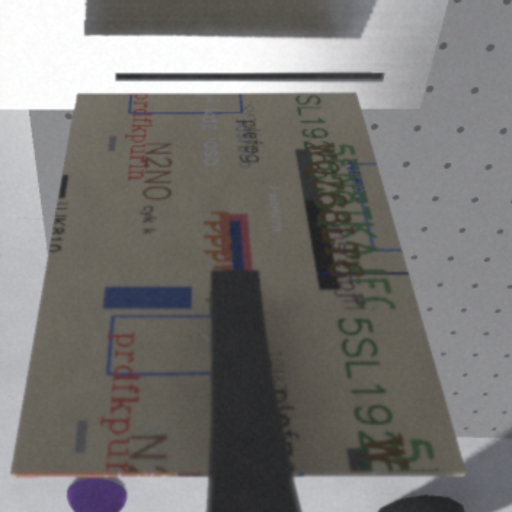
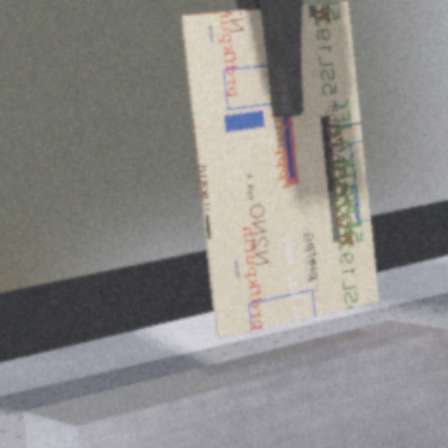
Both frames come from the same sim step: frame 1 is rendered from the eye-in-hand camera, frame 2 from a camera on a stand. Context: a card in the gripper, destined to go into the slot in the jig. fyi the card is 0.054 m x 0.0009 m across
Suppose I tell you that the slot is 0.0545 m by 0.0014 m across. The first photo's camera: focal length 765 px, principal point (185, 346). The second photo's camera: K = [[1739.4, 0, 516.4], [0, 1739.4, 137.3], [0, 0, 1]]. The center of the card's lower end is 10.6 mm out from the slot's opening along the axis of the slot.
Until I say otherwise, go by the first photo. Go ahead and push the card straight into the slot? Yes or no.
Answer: No. Shift the card 6.7 mm to the right and 3.4 mm away from the viewer. Then guide it straight in.
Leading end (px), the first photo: (216, 93)
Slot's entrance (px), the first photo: (249, 77)
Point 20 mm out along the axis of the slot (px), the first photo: (254, 133)
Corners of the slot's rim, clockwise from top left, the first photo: (120, 74), (378, 74), (376, 80), (120, 80)
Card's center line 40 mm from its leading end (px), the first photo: (223, 226)
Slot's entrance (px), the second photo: (330, 352)
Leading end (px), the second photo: (300, 319)
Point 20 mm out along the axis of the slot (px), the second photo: (324, 282)
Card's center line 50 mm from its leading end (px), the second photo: (281, 139)
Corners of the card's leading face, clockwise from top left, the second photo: (221, 337), (373, 302), (374, 302), (223, 338)
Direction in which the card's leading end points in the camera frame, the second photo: [0.10, 0.99, 0.07]
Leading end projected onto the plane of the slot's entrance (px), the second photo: (304, 357)
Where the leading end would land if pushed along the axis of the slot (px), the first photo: (214, 65)

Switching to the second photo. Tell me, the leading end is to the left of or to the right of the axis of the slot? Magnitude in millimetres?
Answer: Left, 7.3 mm

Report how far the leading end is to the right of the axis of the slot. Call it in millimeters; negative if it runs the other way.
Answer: -7.3
